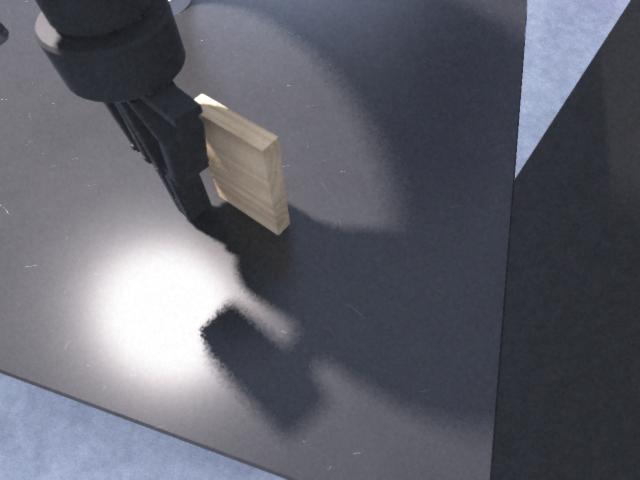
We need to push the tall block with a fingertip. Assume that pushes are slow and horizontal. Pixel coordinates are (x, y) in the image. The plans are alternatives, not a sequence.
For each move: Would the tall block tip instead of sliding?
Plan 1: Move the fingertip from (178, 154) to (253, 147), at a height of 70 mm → Yes.
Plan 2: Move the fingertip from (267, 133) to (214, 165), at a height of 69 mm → Yes.
